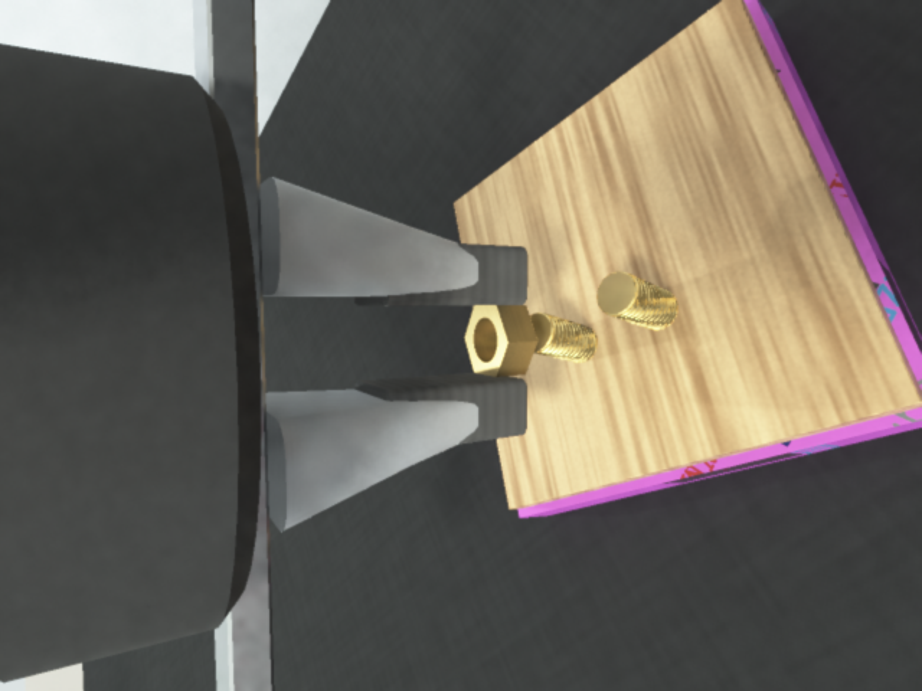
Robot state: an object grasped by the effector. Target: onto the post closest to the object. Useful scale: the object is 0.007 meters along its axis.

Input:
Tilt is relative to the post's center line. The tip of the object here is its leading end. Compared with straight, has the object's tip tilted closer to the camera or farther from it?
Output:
Closer to the camera.
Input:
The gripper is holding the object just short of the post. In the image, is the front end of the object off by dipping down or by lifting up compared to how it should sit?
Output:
up
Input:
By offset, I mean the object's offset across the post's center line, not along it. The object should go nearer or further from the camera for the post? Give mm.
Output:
Nearer, 2.6 mm.
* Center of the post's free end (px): (535,332)
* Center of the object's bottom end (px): (515,338)
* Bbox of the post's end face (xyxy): [520, 312, 552, 352]
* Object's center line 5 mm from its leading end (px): (493,339)
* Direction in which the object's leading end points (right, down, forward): [0.87, -0.04, 0.50]
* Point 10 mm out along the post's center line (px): (500,323)
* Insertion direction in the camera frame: [0.71, 0.15, 0.69]
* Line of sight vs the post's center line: 40.0°
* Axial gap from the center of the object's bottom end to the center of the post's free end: 2.2 mm
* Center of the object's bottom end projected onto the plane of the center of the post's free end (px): (523,340)
